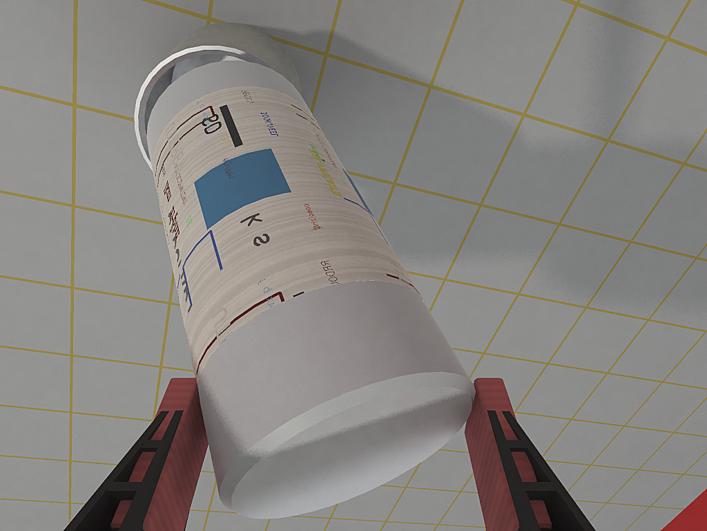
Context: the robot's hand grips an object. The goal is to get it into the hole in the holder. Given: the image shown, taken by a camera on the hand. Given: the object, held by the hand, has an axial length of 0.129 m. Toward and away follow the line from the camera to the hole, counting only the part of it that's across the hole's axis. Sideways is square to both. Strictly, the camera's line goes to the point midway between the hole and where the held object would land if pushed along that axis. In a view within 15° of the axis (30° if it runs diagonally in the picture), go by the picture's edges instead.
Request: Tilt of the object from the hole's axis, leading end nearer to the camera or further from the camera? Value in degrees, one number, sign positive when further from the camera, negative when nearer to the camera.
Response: -8

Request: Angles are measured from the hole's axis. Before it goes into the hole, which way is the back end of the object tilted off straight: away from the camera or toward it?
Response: The back end is tilted 8° away from the camera.

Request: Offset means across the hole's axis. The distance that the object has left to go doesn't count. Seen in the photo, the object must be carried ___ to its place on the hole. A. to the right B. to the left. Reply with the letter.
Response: B

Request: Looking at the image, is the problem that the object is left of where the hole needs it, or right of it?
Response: It's right of it.

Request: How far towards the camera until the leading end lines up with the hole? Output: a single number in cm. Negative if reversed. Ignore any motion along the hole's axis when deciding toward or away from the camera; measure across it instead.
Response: -0.90

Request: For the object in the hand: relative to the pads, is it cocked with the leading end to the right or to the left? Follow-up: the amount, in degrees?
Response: Left, 21 degrees

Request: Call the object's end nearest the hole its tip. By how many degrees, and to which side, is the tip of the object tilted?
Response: 20° to the left

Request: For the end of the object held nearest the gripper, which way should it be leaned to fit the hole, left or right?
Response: left

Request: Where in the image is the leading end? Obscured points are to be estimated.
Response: (232, 136)

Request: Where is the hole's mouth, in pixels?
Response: (222, 135)

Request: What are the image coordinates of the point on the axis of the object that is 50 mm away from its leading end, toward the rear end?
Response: (266, 223)

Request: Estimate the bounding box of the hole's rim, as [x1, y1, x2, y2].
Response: [143, 55, 297, 202]

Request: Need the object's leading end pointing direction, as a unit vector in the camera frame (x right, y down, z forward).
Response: [-0.37, -0.71, 0.60]

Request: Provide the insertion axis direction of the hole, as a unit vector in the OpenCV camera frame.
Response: [-0.11, -0.55, 0.83]

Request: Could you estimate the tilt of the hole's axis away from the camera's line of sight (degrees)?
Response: 20 degrees

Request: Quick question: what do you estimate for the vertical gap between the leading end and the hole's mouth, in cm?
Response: 2.22 cm

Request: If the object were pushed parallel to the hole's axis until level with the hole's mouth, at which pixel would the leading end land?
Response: (236, 118)

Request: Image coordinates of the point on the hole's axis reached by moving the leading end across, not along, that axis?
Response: (216, 154)
